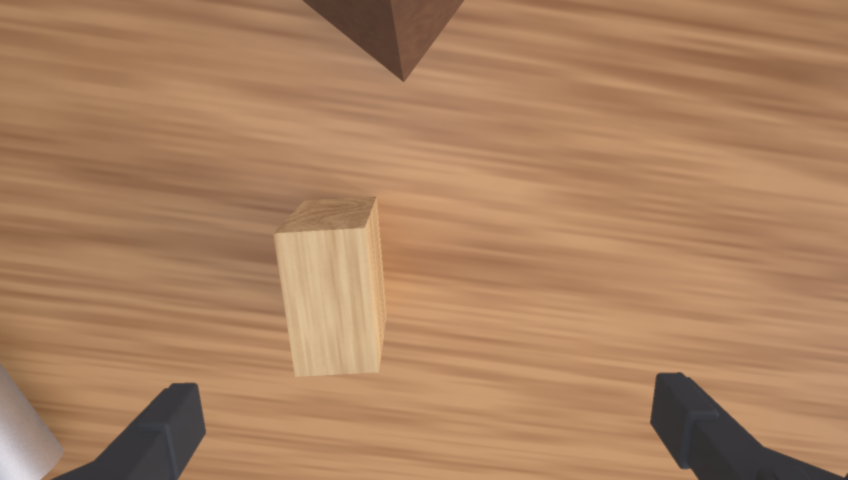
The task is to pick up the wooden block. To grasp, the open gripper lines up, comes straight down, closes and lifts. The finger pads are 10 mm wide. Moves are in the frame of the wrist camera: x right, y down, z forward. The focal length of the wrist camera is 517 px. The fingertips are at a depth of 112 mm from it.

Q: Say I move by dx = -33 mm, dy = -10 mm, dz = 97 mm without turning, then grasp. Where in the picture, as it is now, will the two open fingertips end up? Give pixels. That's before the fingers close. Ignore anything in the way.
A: [223, 306] and [464, 301]

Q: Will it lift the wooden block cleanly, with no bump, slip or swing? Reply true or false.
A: true

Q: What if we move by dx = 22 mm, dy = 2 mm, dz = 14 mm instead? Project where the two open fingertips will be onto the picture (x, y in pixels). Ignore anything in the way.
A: [317, 396] and [715, 388]
